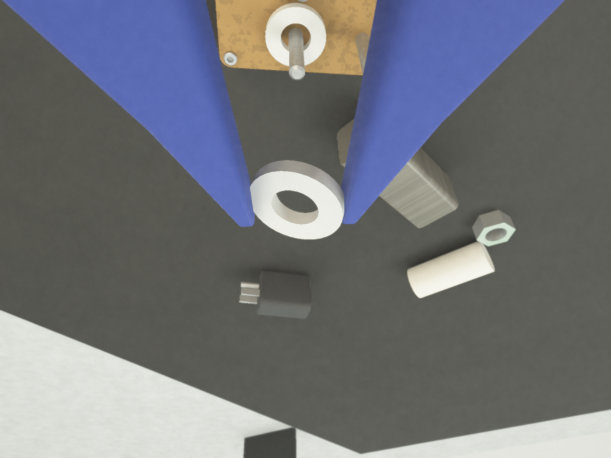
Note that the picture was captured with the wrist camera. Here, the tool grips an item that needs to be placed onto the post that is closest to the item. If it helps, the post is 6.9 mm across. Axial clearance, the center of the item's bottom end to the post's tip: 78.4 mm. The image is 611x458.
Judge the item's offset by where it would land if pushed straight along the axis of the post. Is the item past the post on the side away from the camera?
No
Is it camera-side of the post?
Yes.
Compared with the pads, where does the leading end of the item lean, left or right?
Right
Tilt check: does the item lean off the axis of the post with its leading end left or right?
Right
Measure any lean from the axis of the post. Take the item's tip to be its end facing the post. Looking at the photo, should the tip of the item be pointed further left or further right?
It should be pointed further left.
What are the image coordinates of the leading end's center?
(299, 196)
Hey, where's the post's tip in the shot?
(297, 74)
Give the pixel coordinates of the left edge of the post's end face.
(291, 74)
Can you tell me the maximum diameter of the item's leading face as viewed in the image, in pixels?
95 px
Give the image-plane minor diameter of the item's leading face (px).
63 px
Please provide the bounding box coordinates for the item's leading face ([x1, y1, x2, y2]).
[254, 159, 345, 227]
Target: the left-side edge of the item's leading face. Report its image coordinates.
(254, 188)
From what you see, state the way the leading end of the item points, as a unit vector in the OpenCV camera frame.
[0.26, -0.75, 0.61]
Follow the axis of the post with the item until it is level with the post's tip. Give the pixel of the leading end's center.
(295, 63)
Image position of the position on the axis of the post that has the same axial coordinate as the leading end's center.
(301, 207)
